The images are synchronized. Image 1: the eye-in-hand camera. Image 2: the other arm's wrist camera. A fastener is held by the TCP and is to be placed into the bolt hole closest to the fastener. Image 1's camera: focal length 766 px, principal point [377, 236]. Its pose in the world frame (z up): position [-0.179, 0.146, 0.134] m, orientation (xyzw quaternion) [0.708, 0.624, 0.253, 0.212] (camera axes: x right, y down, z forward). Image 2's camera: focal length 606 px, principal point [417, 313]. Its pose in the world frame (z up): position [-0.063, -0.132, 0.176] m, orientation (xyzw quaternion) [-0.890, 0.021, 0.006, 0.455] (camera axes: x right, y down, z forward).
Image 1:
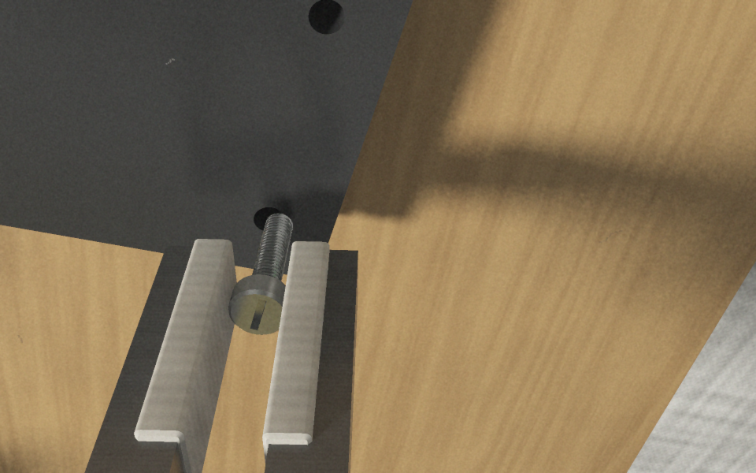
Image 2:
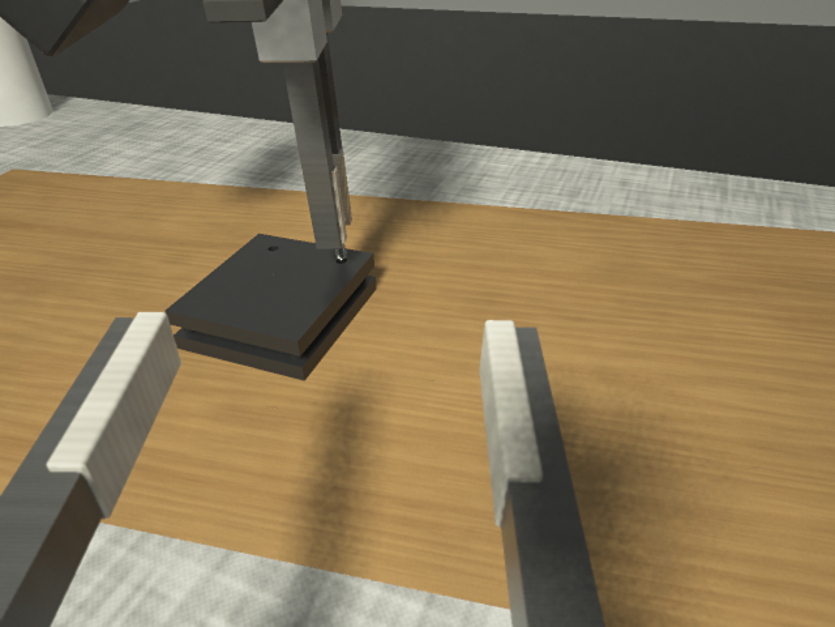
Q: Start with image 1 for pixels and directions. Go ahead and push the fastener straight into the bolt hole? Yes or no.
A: No. Tilt the fastener's back end 7.5 deg to the right, pivoting on its tip. Move the fastener 1.9 mm to the left. Then push it straight in.

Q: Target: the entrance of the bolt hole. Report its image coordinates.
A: [269, 219]

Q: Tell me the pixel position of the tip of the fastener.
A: [279, 223]

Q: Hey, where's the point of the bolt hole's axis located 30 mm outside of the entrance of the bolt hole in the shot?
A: [265, 338]

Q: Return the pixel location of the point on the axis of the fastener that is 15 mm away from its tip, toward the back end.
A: [267, 277]

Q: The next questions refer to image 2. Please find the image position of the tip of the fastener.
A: [341, 256]

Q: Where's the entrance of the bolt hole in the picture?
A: [341, 260]

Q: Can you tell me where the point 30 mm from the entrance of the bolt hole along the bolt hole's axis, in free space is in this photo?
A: [334, 205]

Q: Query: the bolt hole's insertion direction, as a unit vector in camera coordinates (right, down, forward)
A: [0.03, 0.81, 0.59]

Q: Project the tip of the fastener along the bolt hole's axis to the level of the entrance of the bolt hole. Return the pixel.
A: [342, 258]

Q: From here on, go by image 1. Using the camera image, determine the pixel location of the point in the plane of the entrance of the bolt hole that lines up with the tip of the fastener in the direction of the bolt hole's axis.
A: [279, 219]
